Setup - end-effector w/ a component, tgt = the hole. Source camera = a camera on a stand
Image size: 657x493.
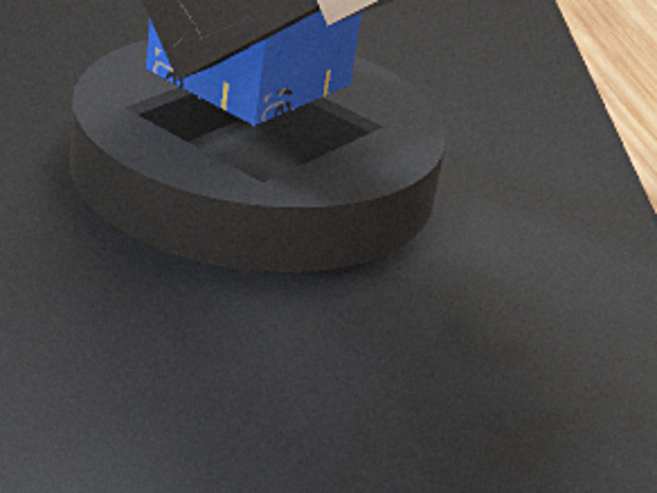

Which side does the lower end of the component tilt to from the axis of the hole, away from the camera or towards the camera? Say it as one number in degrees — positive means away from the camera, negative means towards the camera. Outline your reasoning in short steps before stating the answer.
Lower end at x=248, y=78
10 mm back along its center line: x=253, y=39
If it were straight, that would be at x=253, y=39
The difference has a component of 0.0 px towards the camera
At about 1.8 px/mm, that's 0.0 / 1.8 = 0.0 mm
Its top leans asin(0.0 / 10) = 0° that way
Final answer: 0
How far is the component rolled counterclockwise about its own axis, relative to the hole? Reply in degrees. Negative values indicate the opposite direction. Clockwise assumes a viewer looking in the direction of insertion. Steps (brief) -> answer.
Across its lower end, its midline runs from x=197, y=53 to x=302, y=105
Matched to the hole, that would run from x=197, y=53 to x=302, y=105
So it's rolled about 0°
Final answer: 0
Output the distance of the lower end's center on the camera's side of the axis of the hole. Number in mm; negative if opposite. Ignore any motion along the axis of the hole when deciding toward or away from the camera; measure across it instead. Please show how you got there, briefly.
Lower end at x=248, y=78, hole at x=255, y=117
Gap along the axis ≈ 9.3 mm
Pushed straight in, it lands at x=244, y=113
Its miss has a component of 2.3 px away from the camera
Scale that way ≈ 1.93 px/mm
Offset = 2.3 / 1.93 = 1.2 mm
Final answer: -1.2
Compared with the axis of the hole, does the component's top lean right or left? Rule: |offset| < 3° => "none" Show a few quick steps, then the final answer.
Lower end at x=248, y=78
10 mm back along its center line: x=253, y=39
If it were straight, that would be at x=253, y=39
The difference has a component of 0.0 px right
At about 4.33 px/mm, that's 0.0 / 4.33 = 0.0 mm
Its top leans asin(0.0 / 10) = 0° that way
Final answer: none
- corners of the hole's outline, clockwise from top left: x=135, y=108, x=248, y=65, x=372, y=126, x=262, y=177
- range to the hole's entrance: 37.3 cm
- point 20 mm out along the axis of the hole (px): x=264, y=40
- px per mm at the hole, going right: 4.2
